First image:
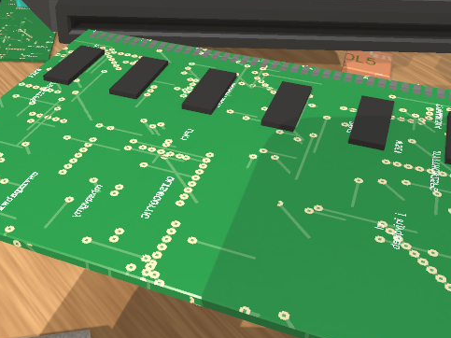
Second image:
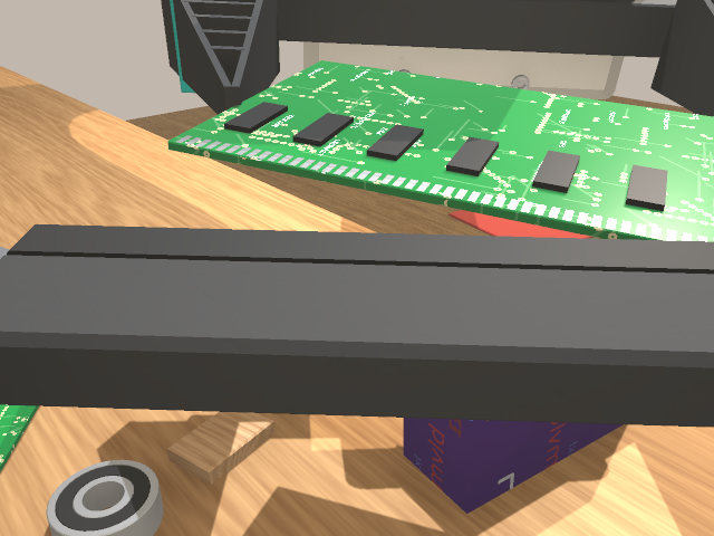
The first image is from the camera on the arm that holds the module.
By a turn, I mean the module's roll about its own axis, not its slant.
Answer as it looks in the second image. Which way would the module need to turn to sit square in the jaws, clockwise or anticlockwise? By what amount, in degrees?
0 degrees
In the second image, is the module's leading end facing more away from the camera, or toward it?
Toward
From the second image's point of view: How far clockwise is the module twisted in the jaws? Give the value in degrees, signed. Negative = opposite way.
0
